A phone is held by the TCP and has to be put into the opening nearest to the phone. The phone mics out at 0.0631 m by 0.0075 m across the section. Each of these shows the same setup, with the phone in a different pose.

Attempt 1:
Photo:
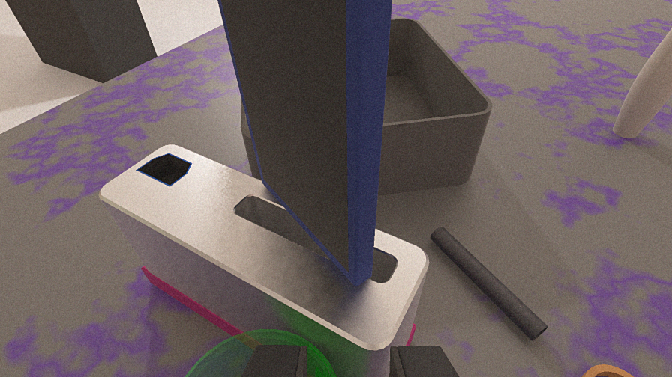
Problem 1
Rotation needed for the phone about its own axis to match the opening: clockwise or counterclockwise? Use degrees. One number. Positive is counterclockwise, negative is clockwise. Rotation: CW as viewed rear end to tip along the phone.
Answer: 22
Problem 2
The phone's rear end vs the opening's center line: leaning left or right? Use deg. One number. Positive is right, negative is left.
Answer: -1
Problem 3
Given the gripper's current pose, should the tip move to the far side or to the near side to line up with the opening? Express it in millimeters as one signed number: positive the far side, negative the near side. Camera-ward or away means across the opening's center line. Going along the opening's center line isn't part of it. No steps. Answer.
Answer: -4
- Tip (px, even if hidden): (310,224)
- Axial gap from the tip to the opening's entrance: 1 mm

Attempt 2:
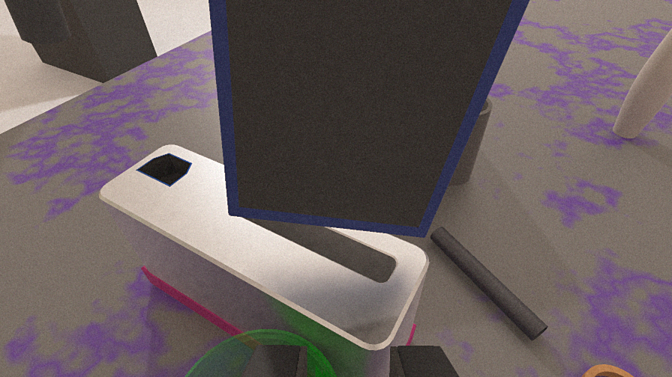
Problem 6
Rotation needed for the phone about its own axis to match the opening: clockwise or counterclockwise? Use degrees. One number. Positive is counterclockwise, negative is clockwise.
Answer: -29
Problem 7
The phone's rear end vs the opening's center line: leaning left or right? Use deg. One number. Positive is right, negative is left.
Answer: 9
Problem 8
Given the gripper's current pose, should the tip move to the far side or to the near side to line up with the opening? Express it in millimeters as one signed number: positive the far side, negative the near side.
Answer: 9
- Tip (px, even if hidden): (328,219)
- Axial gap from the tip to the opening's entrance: 17 mm

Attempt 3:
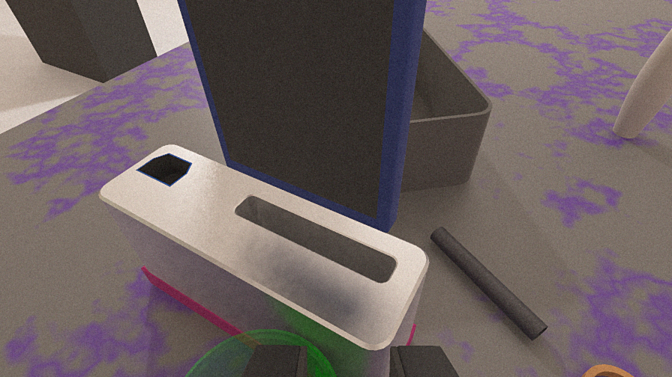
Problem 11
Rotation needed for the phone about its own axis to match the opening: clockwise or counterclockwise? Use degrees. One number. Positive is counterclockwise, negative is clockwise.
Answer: 0
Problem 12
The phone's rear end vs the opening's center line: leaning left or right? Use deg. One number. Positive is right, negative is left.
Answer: 0
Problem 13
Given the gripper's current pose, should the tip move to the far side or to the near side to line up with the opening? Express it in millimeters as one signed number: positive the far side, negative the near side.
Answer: 0
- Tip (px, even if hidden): (304,190)
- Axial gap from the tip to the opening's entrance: 22 mm

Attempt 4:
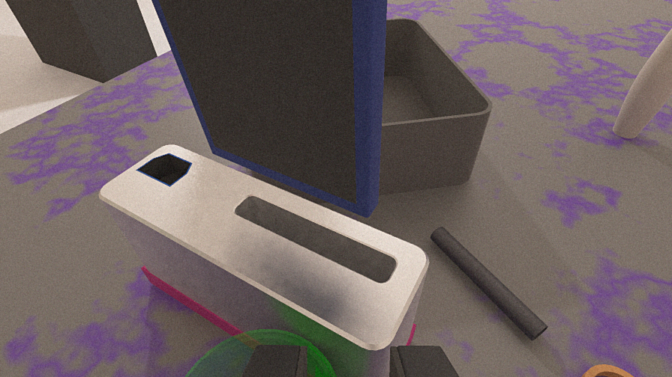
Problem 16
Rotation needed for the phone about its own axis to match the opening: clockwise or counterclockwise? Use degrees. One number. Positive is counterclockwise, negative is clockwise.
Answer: 0
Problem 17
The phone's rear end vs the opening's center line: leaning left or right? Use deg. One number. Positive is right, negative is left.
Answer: -2
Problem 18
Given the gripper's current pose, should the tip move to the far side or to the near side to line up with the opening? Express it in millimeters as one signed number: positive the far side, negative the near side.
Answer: -4
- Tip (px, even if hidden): (288,176)
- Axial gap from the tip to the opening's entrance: 26 mm

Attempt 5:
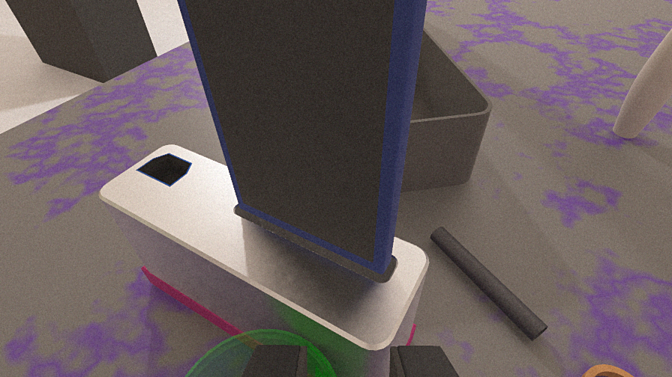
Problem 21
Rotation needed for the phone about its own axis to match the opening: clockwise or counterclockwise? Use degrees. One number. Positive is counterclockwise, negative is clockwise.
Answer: 0
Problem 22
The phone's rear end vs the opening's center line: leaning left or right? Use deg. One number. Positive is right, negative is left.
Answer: 0
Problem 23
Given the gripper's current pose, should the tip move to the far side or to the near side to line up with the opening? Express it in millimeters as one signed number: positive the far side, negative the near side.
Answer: 0
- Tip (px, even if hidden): (309,232)
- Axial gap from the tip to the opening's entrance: 1 mm

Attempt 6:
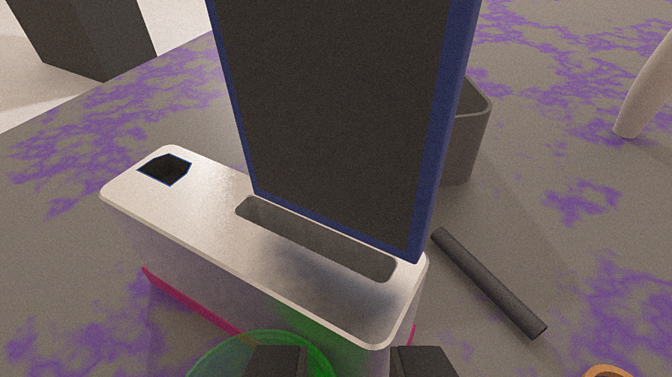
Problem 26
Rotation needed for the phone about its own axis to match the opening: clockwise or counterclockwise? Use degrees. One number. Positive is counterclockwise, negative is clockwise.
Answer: 0
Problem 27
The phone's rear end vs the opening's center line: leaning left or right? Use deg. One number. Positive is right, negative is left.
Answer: 0
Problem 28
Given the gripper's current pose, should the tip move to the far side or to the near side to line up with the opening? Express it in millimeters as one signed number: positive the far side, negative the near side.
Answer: 5
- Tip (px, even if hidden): (332,219)
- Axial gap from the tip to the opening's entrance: 13 mm

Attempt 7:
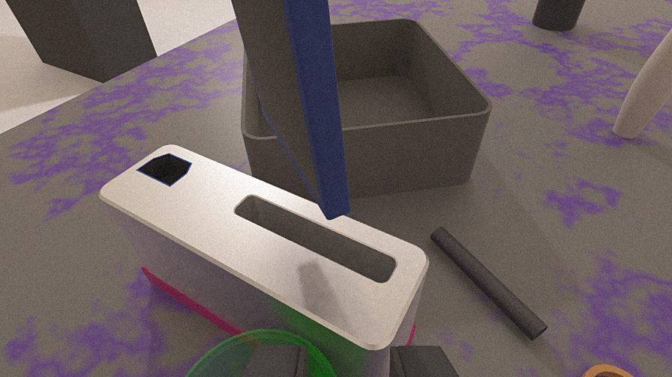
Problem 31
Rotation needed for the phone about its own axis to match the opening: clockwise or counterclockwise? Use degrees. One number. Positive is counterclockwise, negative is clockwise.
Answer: 35
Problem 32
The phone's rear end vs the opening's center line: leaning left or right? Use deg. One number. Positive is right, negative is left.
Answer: -5
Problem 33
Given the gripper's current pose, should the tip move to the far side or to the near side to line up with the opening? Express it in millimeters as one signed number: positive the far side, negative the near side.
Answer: -10
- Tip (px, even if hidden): (300,155)
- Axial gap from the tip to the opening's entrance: 29 mm

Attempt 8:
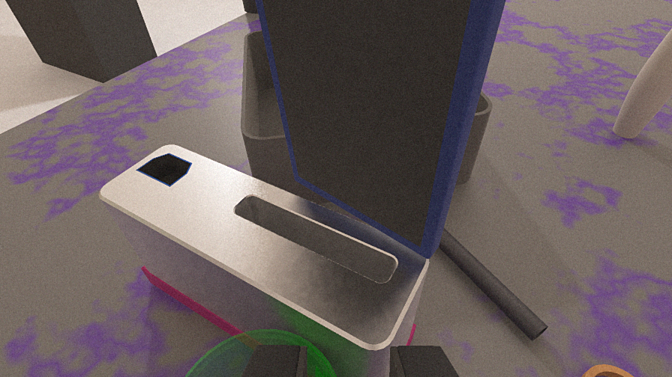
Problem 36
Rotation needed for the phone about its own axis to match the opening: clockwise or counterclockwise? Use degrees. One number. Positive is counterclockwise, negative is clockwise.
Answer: 9
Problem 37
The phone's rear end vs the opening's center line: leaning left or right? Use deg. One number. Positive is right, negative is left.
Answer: -3
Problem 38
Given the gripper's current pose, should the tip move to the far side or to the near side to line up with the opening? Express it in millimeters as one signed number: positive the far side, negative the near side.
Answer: -8
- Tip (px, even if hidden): (360,210)
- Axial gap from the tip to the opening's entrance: 4 mm
